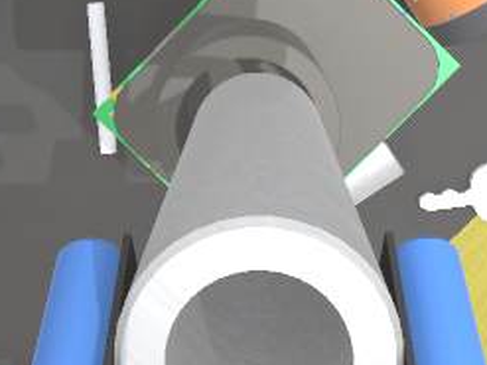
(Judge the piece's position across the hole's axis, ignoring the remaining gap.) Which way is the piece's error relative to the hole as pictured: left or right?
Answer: Right

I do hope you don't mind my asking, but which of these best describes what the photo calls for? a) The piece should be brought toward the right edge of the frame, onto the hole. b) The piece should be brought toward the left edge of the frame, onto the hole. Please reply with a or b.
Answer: b

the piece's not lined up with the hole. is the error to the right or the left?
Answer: to the right

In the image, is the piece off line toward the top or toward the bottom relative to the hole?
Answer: Toward the top

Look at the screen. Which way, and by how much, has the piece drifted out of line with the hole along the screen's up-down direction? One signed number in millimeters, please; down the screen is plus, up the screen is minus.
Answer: -2.1 mm

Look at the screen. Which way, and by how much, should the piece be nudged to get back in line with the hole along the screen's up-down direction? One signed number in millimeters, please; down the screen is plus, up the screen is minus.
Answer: +2.1 mm
